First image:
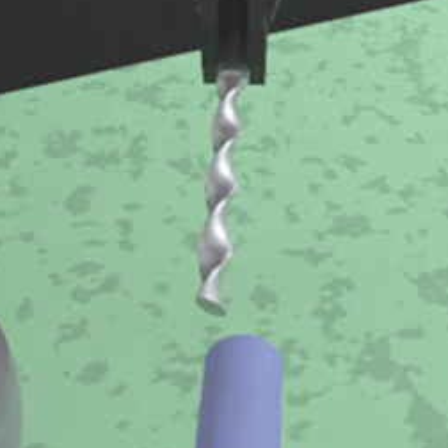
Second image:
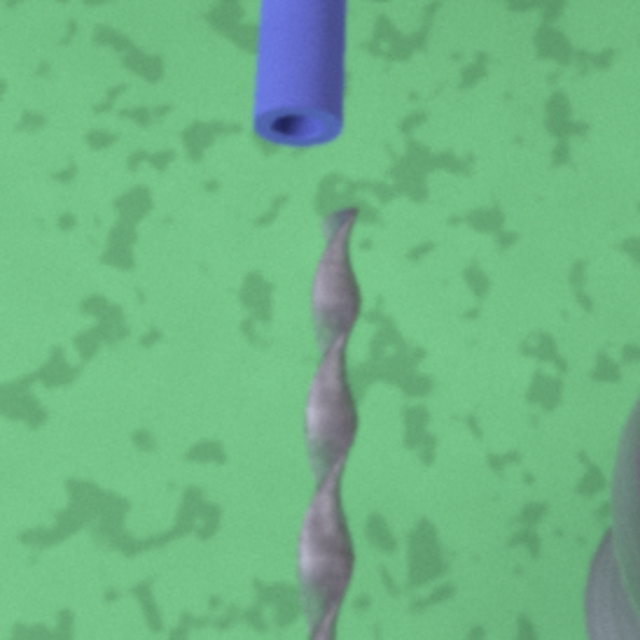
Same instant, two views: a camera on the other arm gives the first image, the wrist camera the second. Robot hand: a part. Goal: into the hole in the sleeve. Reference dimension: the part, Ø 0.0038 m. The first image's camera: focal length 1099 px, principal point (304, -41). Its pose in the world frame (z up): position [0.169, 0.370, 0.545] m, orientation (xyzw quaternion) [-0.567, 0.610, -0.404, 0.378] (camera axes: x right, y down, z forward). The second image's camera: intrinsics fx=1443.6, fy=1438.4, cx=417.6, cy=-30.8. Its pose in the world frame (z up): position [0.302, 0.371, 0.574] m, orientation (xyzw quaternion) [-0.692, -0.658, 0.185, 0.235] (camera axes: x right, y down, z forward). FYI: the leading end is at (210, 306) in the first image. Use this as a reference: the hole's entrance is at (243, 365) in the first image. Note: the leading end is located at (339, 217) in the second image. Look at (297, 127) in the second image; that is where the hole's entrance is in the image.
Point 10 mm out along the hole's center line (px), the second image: (291, 245)
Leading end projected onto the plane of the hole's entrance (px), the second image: (342, 126)
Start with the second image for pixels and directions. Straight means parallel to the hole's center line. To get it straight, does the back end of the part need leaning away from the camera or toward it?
Away from the camera
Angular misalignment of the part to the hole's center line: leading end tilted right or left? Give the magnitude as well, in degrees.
Right, 0.7°
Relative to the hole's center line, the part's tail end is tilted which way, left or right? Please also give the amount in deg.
Left, 0.7°
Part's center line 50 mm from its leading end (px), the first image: (237, 16)
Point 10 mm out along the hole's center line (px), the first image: (247, 295)
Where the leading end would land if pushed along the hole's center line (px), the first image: (204, 362)
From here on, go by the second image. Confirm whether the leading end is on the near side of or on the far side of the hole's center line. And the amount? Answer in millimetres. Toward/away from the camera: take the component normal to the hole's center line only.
0 mm
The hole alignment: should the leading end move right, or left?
Left
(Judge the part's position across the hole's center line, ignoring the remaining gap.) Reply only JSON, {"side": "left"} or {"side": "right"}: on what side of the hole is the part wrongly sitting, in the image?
{"side": "right"}
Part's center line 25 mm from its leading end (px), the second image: (326, 541)
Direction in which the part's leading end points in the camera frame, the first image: [0.00, 0.52, -0.85]
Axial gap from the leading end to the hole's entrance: 8 mm
